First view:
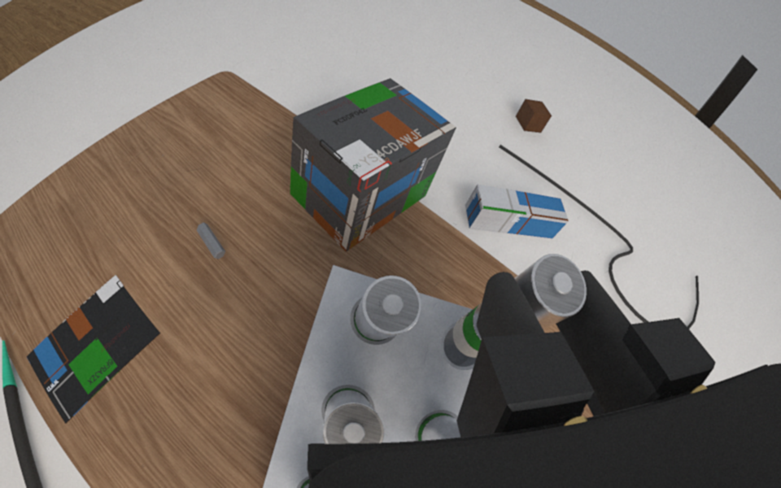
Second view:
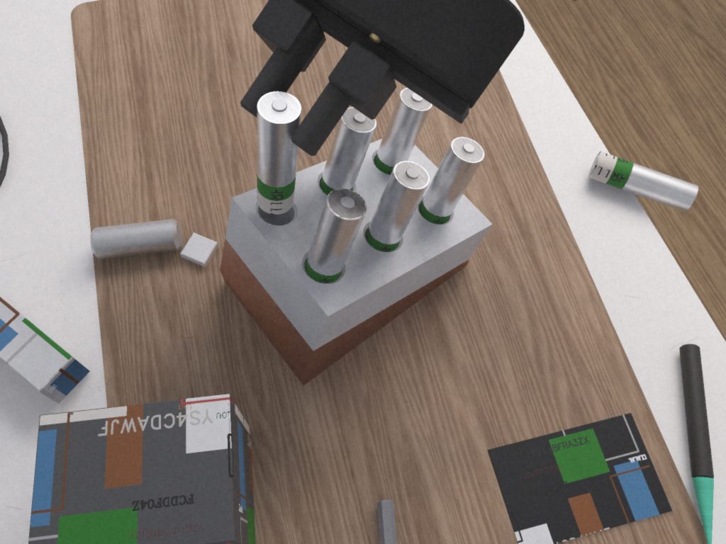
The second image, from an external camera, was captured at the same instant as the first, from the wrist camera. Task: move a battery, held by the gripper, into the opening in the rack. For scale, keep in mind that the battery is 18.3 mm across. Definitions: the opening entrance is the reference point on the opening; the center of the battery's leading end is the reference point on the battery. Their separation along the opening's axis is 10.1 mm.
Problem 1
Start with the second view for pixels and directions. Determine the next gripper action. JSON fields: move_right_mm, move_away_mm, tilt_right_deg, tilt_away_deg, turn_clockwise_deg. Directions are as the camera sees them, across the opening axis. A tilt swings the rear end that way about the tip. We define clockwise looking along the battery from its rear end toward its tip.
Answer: {"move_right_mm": 1.8, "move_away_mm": 3.1, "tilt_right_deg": 6, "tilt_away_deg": 7, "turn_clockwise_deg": 0}
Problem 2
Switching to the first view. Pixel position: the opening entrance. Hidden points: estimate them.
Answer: [465, 345]
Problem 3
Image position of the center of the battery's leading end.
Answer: [473, 335]
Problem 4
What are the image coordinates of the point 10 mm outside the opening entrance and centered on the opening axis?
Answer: [473, 344]
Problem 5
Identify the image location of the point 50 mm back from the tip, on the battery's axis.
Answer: [534, 300]
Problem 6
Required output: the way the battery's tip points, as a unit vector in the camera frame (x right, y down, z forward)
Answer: [-0.18, 0.42, 0.89]
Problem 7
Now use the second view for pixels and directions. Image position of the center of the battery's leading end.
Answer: [275, 200]
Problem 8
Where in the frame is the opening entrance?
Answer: [276, 209]
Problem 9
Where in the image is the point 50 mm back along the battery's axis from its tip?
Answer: [278, 131]
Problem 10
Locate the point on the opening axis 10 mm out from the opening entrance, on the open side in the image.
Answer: [280, 196]
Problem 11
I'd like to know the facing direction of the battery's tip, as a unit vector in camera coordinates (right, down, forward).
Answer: [-0.14, 0.50, 0.85]
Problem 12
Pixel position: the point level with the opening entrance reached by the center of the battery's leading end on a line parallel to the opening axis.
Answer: [272, 212]
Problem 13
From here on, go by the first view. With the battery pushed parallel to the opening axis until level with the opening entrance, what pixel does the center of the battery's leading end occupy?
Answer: [465, 337]
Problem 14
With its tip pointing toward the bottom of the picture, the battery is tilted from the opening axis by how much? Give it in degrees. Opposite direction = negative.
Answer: 8
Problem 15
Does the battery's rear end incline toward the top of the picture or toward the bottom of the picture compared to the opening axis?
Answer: up
